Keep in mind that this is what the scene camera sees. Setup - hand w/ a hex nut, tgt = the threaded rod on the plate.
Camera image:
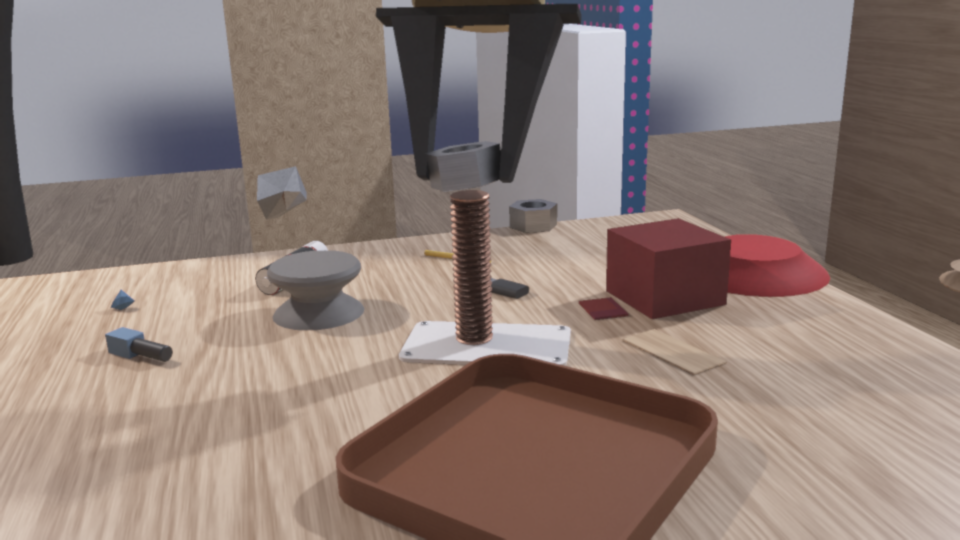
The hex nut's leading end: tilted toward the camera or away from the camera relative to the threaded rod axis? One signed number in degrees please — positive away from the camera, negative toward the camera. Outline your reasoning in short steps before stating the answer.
If it were straight, the hex nut would be seen about 77° from end-on
It's seen about 81° from end-on
Its upper end leans 81 - 77 = 4° away from the camera, so its leading end points toward the camera
Answer: -4
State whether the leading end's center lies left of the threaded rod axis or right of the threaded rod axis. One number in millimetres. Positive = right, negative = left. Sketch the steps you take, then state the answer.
Leading end at [467, 183], threaded rod at [469, 194]
Gap along the axis ≈ 6.9 mm
Pushed straight on, it lands at [468, 194]
Its miss has a component of 1.4 px left
Scale that way ≈ 1.7 px/mm
Offset = 1.4 / 1.7 = 0.8 mm
Answer: -0.8
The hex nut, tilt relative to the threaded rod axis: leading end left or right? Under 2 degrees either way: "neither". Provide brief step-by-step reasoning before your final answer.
Leading end at [467, 183]
20 mm back along its center line: [462, 149]
If it were straight, that would be at [466, 149]
The difference has a component of 4.5 px left
At about 1.73 px/mm, that's 4.5 / 1.73 = 2.6 mm
Its upper end leans asin(2.6 / 20) = 7° that way, so its leading end points right
Answer: right
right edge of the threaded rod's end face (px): [488, 193]
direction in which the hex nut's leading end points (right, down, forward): [0.16, 0.95, 0.27]
